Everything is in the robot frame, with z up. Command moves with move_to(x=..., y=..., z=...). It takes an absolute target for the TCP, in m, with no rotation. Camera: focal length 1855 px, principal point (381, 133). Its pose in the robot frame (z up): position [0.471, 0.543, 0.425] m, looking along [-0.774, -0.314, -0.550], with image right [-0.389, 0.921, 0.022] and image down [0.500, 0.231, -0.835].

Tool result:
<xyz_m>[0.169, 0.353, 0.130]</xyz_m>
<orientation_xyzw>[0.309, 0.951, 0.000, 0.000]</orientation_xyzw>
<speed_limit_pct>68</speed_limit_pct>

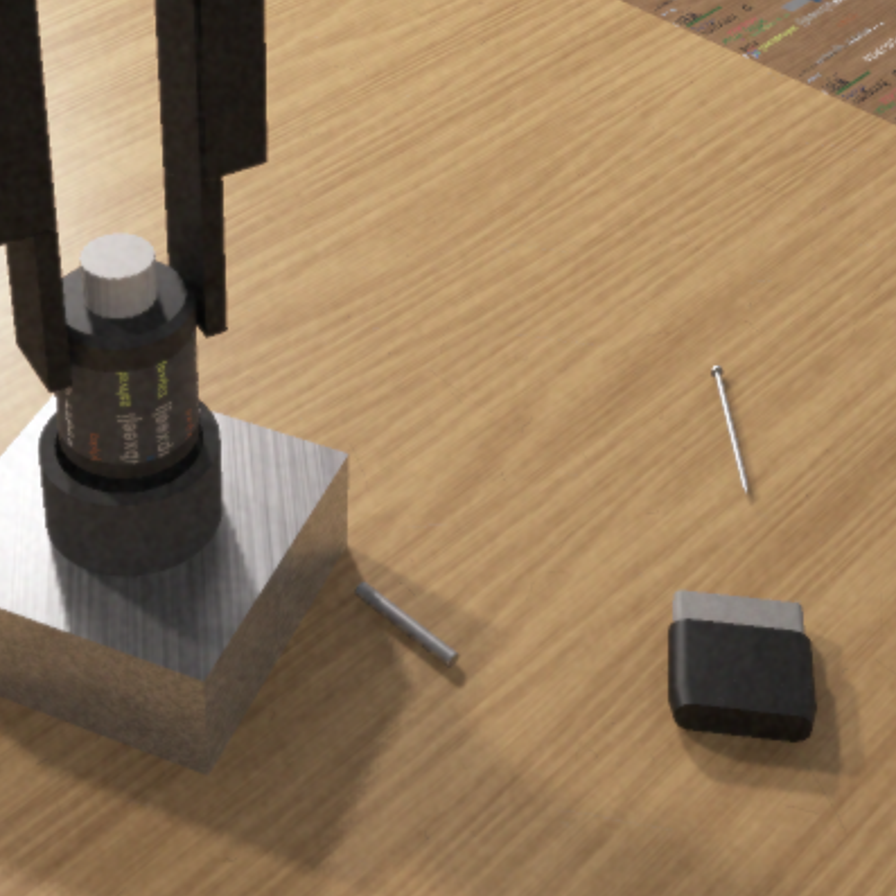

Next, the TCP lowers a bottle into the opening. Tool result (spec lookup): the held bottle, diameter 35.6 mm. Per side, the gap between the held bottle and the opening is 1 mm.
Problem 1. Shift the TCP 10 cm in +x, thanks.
move_to(x=0.269, y=0.353, z=0.130)
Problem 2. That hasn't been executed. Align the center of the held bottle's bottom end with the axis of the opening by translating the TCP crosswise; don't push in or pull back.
move_to(x=0.169, y=0.353, z=0.130)
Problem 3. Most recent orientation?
[0.309, 0.951, 0.000, 0.000]
